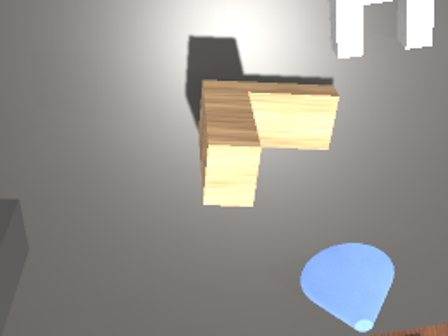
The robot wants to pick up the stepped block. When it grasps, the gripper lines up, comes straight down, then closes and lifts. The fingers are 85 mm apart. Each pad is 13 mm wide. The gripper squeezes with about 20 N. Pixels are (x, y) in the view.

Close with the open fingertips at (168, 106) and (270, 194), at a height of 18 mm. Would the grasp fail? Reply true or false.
true
